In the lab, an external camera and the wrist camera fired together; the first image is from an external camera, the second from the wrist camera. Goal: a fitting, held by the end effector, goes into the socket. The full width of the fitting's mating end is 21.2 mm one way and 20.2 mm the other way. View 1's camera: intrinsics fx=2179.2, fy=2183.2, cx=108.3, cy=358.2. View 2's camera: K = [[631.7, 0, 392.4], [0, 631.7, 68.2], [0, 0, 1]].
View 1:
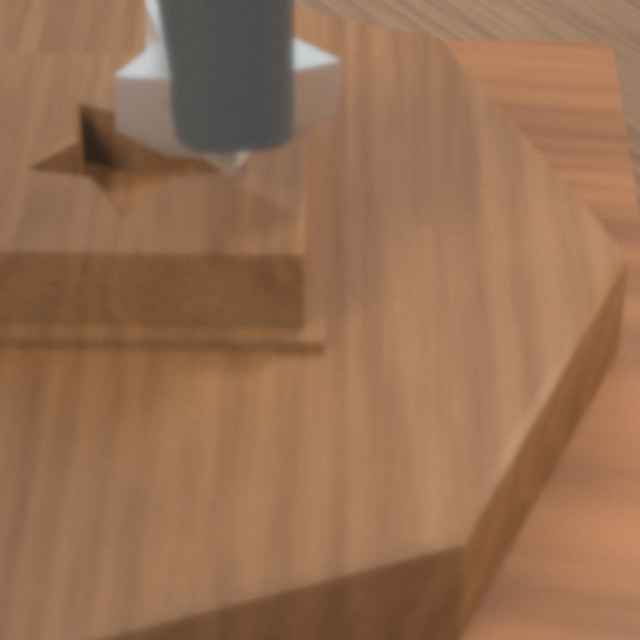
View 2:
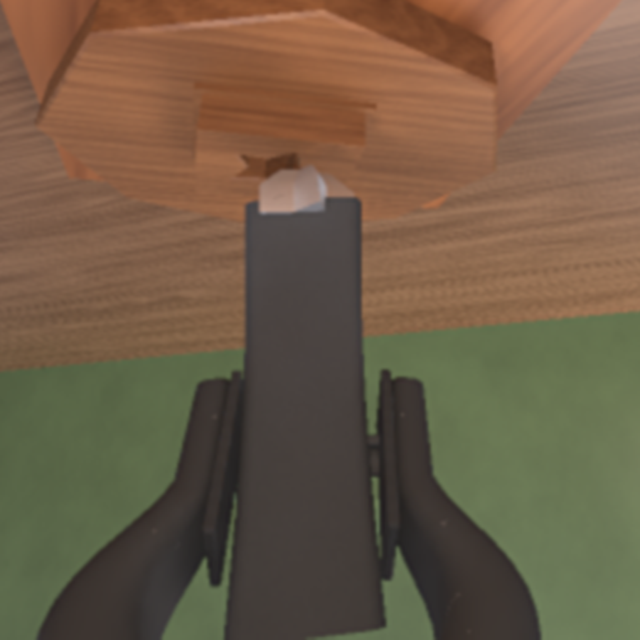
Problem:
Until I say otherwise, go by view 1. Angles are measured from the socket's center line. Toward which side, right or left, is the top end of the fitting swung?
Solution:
right
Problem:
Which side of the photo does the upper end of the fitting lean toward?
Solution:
The right.
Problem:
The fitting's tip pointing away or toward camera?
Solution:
away
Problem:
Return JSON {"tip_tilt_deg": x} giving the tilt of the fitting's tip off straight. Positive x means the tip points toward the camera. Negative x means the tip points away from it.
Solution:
{"tip_tilt_deg": -3.6}
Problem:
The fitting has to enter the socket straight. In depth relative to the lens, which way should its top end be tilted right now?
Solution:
Away from the lens
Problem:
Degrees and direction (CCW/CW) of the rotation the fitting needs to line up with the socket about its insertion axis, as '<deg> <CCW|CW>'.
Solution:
10.0 CW
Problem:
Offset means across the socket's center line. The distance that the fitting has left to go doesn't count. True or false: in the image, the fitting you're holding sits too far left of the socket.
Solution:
False
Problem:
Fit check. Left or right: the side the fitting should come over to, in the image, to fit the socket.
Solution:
Left
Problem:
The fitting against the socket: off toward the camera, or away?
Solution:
toward the camera
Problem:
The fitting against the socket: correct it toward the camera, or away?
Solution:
away
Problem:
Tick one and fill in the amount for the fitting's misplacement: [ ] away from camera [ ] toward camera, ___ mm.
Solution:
Toward camera, 7 mm
